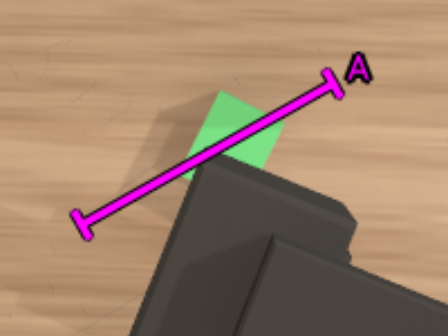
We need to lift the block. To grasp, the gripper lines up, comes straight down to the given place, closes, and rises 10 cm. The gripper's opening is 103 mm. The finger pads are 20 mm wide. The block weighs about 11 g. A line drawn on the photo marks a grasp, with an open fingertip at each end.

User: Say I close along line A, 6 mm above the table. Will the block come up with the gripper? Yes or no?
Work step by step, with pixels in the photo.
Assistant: Open fingertips: (81, 224) and (333, 83)
Way in: clear.
The fingers overlap it by 8 mm from their tips.
Width at the pads: 40 mm
Once gripped, the pads press on it head-on.
Weight: about 11 g
Center of mass: (231, 147), 2 mm horizontally from the middle of where it's gripped
The pads can hold that.
Answer: Yes
